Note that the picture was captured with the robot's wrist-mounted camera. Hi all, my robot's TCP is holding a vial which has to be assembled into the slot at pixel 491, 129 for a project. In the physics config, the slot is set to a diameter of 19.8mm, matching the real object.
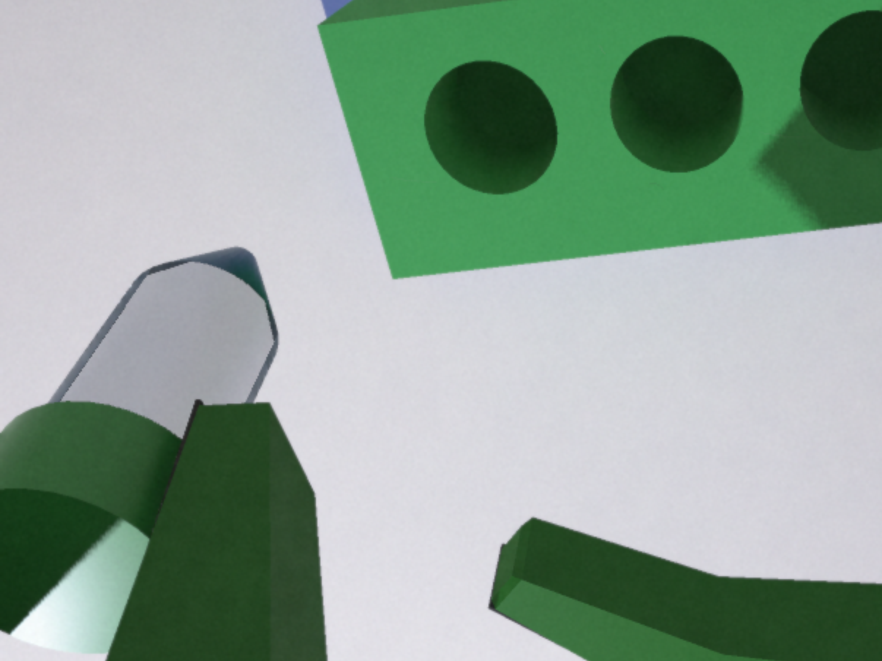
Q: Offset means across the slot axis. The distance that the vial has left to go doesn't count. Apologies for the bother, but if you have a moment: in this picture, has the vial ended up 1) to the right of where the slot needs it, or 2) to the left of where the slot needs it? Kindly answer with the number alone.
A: 2
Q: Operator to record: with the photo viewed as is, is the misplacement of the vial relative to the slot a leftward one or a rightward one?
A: Leftward
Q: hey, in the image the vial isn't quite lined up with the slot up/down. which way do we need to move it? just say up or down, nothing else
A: up
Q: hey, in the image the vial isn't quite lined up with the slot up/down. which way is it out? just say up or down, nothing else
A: down
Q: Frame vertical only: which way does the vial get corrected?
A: Toward the top
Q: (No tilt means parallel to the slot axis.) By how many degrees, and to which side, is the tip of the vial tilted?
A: 2° to the left
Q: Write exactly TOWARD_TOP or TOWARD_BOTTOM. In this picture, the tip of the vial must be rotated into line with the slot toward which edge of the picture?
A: TOWARD_BOTTOM
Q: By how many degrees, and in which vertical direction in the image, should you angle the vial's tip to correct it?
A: 6° down
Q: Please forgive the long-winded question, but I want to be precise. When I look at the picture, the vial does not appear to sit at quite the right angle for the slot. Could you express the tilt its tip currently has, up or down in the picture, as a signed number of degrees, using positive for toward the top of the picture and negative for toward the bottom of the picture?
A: +6°
